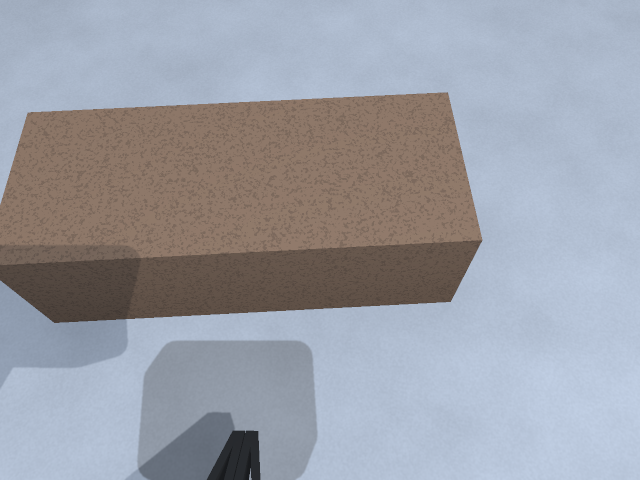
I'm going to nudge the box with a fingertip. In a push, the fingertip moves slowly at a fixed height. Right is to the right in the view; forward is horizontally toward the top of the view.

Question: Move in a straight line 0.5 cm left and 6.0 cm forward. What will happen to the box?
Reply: It slides along with almost no turn.
